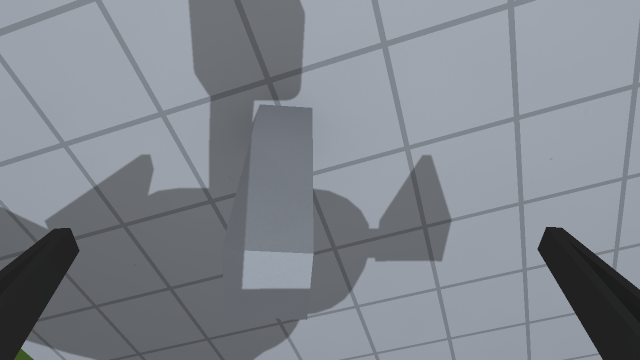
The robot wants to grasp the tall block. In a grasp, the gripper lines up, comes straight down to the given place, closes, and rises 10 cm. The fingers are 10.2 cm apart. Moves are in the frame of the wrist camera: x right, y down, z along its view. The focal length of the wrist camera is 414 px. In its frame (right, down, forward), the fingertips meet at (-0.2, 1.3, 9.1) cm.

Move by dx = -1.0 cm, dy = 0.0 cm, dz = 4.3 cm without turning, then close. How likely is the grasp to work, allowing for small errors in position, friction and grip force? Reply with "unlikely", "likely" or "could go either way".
could go either way
